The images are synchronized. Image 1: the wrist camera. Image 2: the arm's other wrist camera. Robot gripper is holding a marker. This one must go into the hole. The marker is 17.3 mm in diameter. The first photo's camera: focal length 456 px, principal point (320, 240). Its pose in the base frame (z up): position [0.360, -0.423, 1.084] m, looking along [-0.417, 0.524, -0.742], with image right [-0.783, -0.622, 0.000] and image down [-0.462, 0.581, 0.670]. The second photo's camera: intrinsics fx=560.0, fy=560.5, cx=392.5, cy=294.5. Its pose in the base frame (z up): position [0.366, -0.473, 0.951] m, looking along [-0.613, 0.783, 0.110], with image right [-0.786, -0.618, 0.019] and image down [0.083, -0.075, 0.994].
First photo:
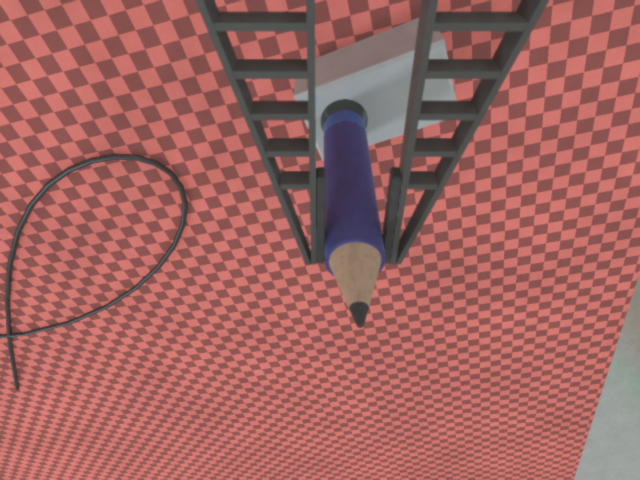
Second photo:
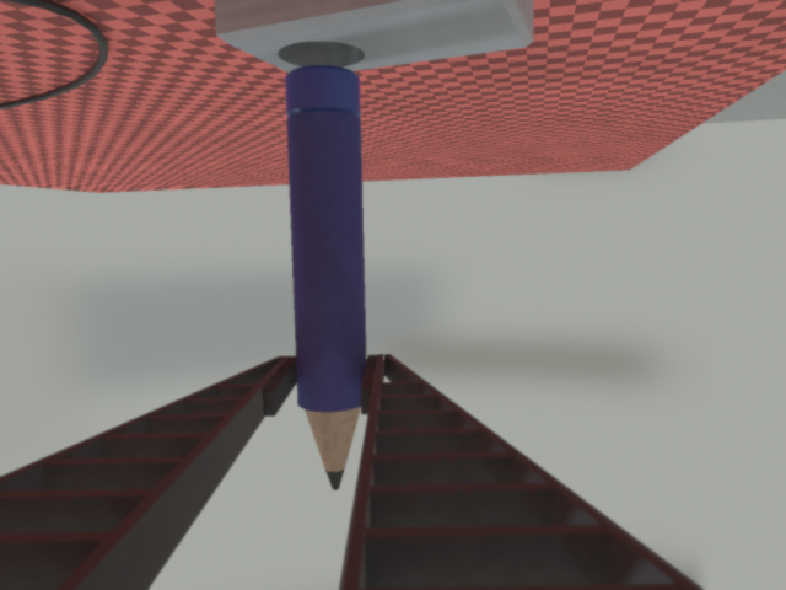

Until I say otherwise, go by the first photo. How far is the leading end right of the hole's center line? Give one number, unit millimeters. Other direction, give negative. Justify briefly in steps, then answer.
Leading end at (344, 128), hole at (344, 121)
Gap along the axis ≈ 4.0 mm
Pushed straight in, it lands at (343, 123)
Its miss has a component of 0.3 px left
Scale that way ≈ 2.41 px/mm
Offset = 0.3 / 2.41 = 0.1 mm
Answer: -0.1
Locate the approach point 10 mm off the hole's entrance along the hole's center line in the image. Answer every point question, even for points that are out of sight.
(345, 133)
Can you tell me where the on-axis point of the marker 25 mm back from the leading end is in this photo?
(347, 161)
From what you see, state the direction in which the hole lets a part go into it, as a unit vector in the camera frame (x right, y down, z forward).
[0.00, -0.67, 0.74]
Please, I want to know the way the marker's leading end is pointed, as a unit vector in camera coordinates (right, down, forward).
[0.00, -0.67, 0.74]
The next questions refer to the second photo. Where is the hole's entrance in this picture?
(321, 55)
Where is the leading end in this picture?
(322, 74)
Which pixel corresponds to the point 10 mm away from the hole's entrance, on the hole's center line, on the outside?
(323, 100)
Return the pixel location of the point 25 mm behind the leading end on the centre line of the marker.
(326, 184)
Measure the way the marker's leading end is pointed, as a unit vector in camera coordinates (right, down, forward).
[-0.02, -0.99, -0.11]
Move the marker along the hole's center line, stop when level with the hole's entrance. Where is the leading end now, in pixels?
(322, 57)
